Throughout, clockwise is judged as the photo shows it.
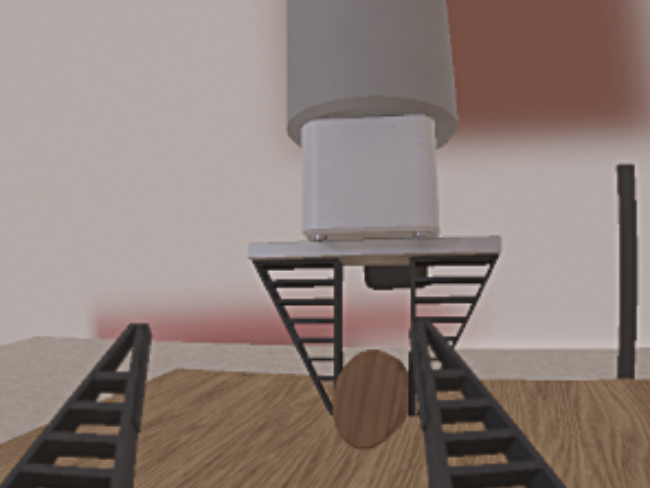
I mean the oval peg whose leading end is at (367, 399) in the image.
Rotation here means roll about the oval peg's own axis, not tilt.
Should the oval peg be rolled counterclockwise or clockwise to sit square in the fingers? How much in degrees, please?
Counterclockwise, 9°
